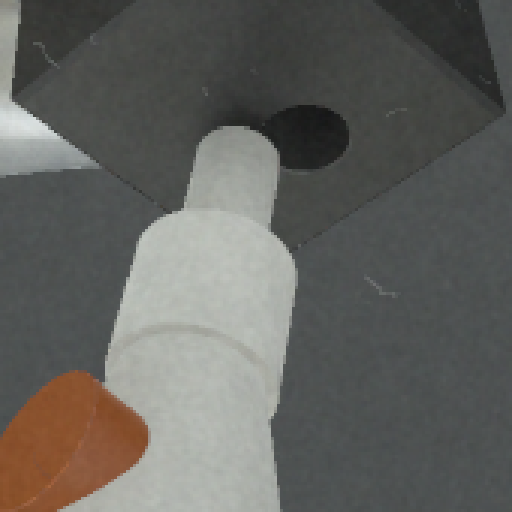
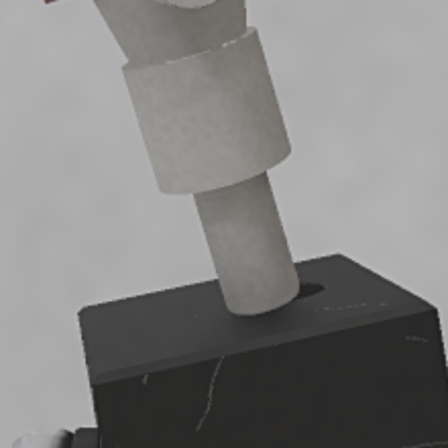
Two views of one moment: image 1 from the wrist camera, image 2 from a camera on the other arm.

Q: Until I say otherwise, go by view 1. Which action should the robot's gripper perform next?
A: Swing the grasped insert's rear end 10° to the right and 2° further from the camera, pivoting on its tip. Move the grasped insert 5.3 mm to the right. Then push it straight in.
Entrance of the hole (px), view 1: x=305, y=140
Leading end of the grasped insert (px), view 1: x=238, y=156
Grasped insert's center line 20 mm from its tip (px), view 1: x=198, y=348
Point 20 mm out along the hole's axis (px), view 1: x=326, y=338
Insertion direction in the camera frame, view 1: [0.05, -0.59, 0.80]
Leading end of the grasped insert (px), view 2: x=264, y=298
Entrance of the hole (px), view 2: x=287, y=291
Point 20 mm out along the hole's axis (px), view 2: x=251, y=78
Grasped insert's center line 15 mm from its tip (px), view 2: x=216, y=138
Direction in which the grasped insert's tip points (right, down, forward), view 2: [0.28, 0.95, 0.14]
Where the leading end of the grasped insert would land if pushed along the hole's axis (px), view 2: x=265, y=308
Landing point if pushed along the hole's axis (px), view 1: x=238, y=148

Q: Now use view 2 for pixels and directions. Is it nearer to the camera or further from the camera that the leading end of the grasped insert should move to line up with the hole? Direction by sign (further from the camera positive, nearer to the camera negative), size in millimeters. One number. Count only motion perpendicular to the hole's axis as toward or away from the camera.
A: 4.9
